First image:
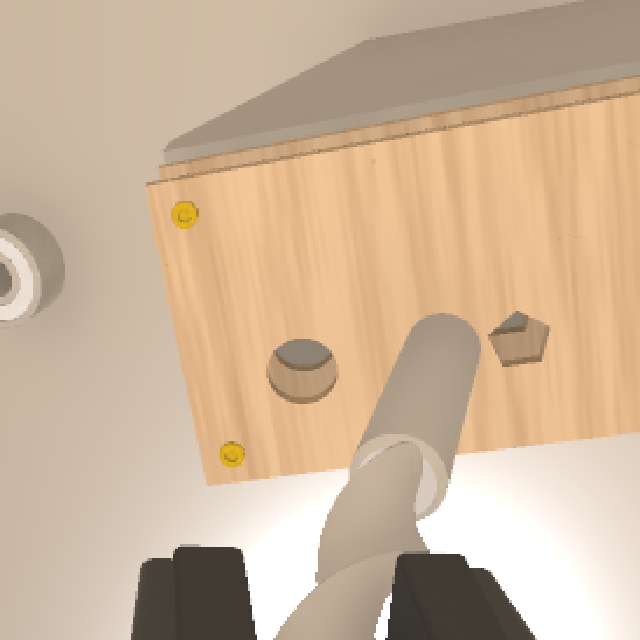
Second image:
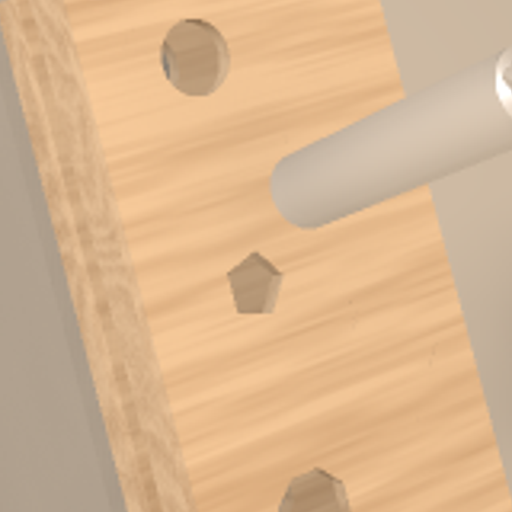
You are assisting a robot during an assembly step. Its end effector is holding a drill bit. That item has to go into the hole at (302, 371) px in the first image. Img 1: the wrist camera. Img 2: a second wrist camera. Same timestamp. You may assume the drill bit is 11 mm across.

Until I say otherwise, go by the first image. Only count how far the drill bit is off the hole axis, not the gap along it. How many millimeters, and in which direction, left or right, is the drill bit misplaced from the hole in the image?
22.0 mm, right
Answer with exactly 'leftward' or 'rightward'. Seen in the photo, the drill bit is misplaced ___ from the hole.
rightward
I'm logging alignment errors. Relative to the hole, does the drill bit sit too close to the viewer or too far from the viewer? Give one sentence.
It sits too close to the viewer.
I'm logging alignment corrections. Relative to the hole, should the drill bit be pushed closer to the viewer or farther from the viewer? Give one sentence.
It should be pushed farther from the viewer.
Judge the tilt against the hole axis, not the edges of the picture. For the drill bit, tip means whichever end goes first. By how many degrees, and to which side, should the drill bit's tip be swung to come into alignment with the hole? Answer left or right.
11 degrees, left
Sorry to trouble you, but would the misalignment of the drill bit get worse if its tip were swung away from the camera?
Yes
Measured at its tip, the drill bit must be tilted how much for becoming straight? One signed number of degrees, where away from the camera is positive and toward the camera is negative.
-3°
